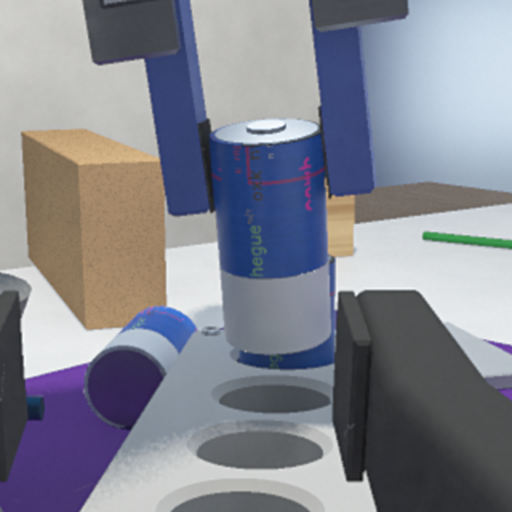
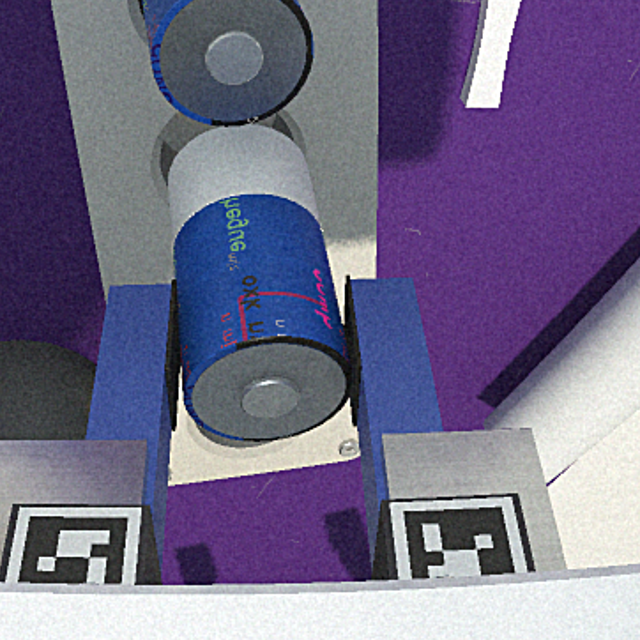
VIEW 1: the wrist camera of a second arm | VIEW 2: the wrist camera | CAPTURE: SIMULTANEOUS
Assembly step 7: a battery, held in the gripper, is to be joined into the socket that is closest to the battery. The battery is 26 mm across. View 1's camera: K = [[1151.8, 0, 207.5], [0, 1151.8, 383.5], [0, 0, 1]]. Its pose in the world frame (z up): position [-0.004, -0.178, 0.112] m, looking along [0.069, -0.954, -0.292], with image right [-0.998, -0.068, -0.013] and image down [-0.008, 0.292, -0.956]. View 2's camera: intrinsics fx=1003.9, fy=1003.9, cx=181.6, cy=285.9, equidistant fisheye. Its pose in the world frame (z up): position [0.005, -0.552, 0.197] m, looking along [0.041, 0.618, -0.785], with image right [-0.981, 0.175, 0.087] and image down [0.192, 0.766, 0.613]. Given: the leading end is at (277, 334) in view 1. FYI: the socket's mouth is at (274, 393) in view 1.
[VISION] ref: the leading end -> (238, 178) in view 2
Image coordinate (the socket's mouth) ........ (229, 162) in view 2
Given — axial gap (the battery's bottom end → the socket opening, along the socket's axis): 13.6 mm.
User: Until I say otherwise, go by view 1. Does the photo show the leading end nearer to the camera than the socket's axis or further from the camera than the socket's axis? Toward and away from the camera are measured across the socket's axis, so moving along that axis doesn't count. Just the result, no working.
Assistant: further
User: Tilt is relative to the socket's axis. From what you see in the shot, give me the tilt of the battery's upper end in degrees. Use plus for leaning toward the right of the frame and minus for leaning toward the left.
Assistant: -3°
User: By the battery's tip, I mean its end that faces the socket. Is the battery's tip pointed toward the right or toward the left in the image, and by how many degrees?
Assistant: Toward the right, 3°
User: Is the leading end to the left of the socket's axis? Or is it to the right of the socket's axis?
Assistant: right
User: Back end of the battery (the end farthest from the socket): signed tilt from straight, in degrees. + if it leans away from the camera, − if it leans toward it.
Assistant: -8°
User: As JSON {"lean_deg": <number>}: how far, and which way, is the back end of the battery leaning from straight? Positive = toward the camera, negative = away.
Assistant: {"lean_deg": 8}
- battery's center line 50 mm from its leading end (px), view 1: (266, 130)
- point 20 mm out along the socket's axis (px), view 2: (243, 219)
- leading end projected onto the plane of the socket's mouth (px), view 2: (228, 142)
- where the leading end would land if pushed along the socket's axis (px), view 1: (277, 387)
